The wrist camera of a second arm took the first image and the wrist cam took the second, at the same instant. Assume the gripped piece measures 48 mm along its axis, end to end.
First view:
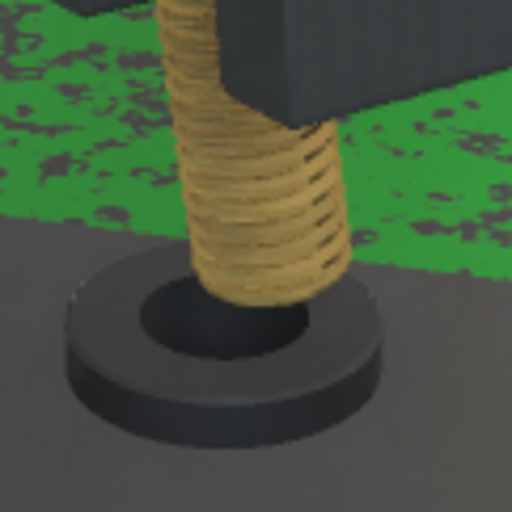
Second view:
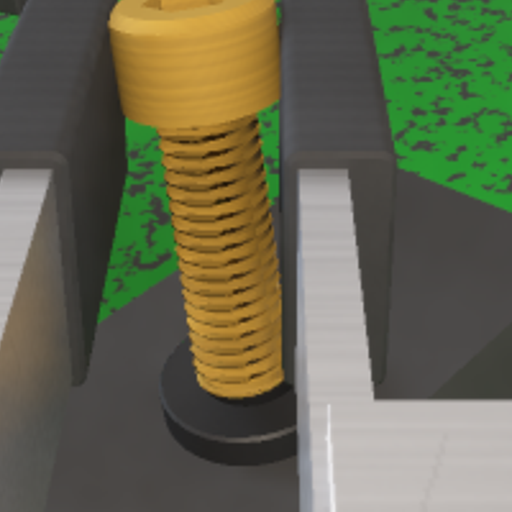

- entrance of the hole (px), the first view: (224, 315)
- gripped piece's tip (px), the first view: (273, 265)
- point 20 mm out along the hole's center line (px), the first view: (226, 76)
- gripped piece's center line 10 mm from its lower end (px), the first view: (258, 153)
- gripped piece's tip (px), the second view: (243, 371)
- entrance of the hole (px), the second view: (251, 369)
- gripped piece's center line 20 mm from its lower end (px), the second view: (222, 224)
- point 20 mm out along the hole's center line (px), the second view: (230, 241)
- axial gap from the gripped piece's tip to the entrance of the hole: 3.4 mm
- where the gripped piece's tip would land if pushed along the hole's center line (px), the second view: (247, 392)
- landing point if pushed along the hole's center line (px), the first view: (272, 304)
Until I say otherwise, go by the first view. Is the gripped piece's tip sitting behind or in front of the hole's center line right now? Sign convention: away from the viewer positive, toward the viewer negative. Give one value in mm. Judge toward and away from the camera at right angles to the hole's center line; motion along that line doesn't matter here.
1.7
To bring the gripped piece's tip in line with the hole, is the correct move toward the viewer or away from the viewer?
toward
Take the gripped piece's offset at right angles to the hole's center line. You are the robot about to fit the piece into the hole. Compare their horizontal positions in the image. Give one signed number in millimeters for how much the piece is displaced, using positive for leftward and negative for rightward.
-3.6 mm
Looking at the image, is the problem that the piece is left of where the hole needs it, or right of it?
It's right of it.
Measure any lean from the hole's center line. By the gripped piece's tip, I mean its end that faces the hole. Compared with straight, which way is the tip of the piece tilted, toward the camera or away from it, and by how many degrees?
Away from the camera, 4°
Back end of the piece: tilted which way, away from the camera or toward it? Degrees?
Toward the camera, 4°
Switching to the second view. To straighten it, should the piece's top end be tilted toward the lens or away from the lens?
Toward the lens, 8 degrees.
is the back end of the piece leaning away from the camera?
yes
